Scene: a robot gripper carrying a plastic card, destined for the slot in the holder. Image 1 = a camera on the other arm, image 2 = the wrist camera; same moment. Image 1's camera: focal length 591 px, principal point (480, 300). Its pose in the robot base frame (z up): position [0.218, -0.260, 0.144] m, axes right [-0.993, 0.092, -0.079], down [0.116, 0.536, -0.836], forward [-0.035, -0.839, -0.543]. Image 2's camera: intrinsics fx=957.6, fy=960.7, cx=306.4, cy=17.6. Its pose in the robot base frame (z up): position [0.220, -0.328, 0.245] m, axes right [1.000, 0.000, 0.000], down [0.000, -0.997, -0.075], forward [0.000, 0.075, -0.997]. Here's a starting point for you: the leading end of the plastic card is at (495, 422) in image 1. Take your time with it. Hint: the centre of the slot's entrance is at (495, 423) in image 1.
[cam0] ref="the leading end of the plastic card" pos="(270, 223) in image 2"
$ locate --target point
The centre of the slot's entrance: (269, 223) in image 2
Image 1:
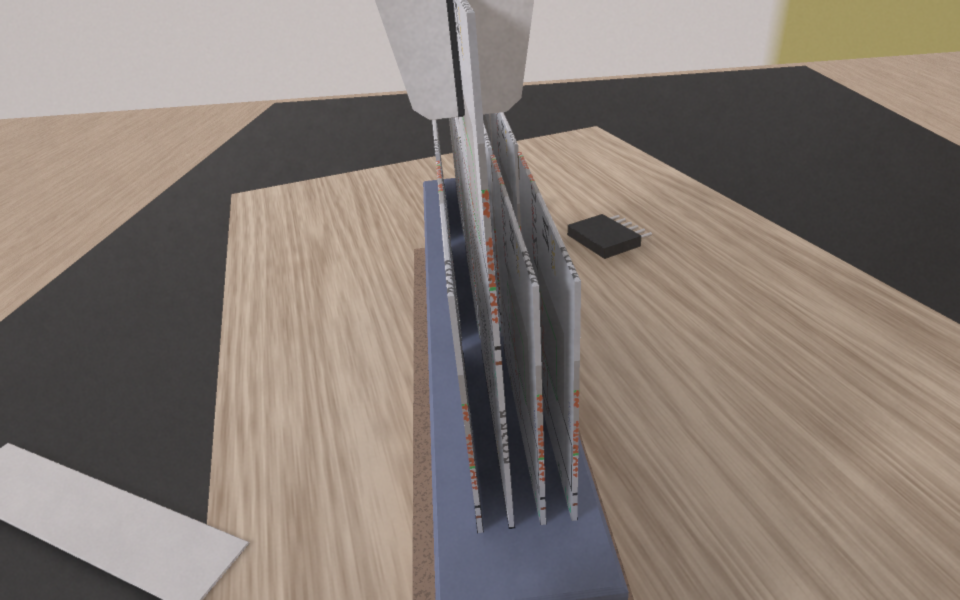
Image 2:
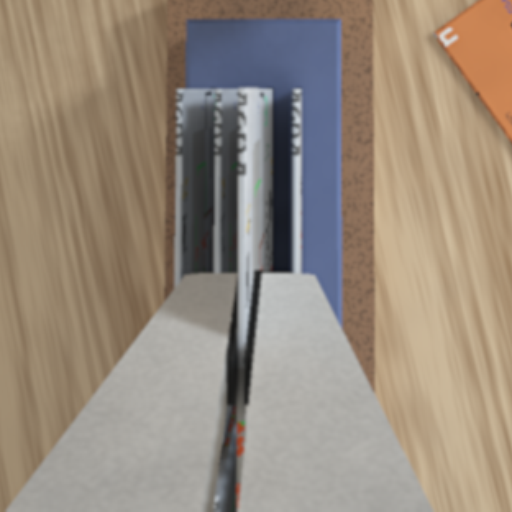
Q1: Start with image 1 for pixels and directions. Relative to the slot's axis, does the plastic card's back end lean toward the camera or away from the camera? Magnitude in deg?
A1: 0.0 degrees
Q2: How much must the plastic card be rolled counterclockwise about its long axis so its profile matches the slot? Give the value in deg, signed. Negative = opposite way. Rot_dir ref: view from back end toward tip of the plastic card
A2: 0.0
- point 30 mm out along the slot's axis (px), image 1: (485, 311)
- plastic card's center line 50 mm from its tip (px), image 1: (476, 217)
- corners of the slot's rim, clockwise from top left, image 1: (481, 351), (486, 351), (514, 523), (508, 524)
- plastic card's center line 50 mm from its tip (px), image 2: (257, 270)
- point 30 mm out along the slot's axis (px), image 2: (263, 248)
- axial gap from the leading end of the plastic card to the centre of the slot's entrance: 0.2 mm
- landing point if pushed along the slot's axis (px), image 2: (270, 223)
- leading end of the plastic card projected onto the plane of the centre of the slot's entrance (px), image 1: (495, 423)
